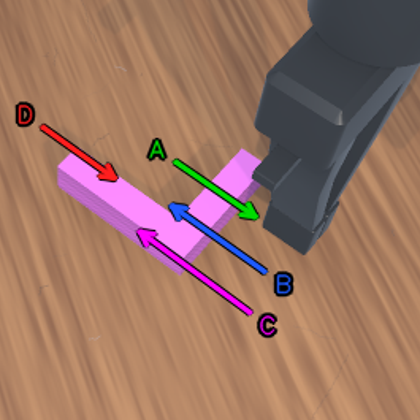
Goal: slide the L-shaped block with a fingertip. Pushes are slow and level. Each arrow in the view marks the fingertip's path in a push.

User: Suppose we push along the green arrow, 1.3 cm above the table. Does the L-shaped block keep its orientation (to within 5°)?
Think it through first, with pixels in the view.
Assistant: The push goes from [175, 161] to [255, 216].
In the view, it goes mostly right.
The center of mass is at [165, 206].
The push's line passes above the center of mass.
Pushing right, above the center of mass, turns it clockwise.
Answer: No.
